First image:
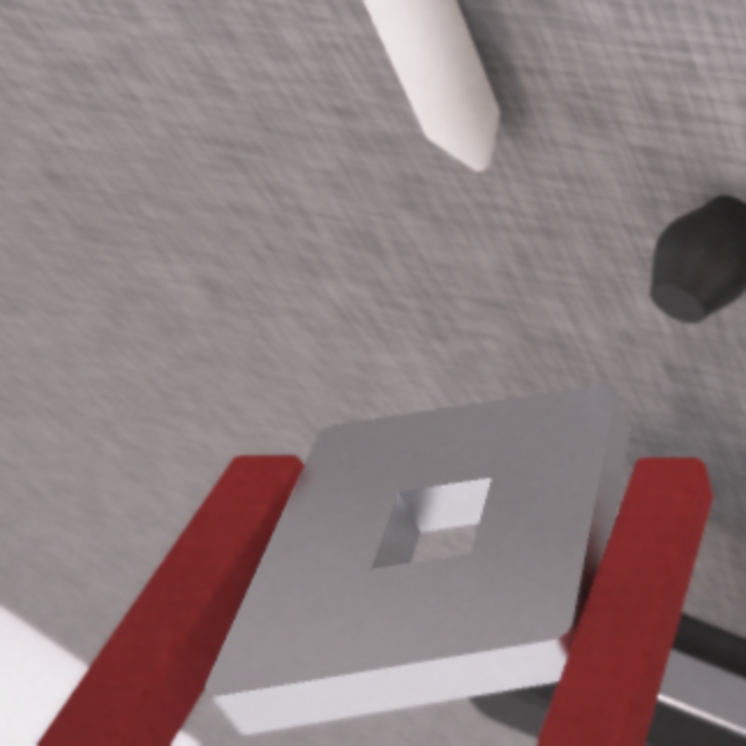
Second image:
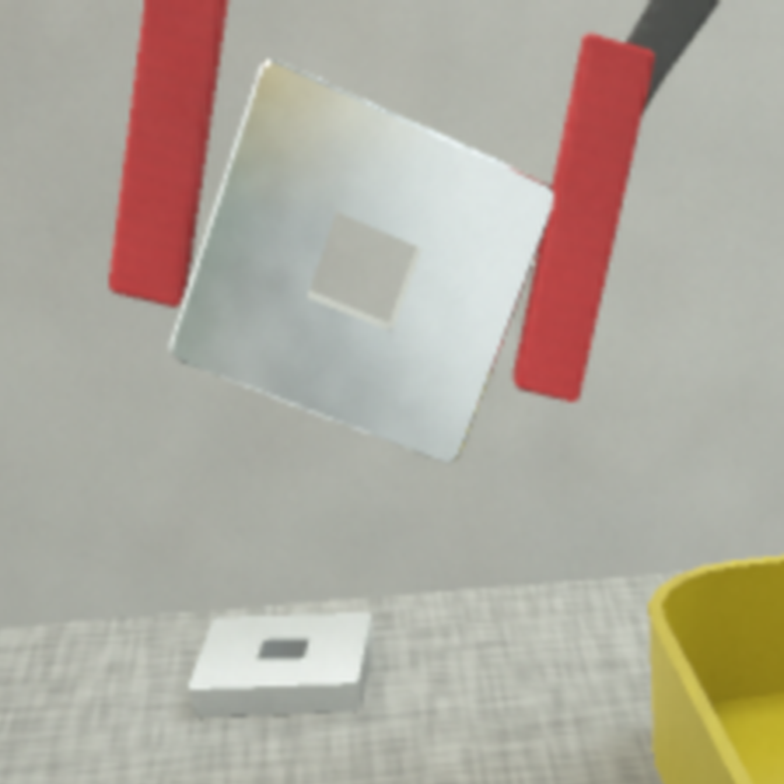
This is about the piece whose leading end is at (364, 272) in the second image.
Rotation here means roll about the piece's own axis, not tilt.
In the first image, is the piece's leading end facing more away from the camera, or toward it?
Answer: Away

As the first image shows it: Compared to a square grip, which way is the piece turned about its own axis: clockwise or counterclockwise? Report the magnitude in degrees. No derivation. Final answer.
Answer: Counterclockwise, 9°

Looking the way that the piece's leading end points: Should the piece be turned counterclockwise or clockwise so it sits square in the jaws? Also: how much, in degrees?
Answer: Clockwise, 9°
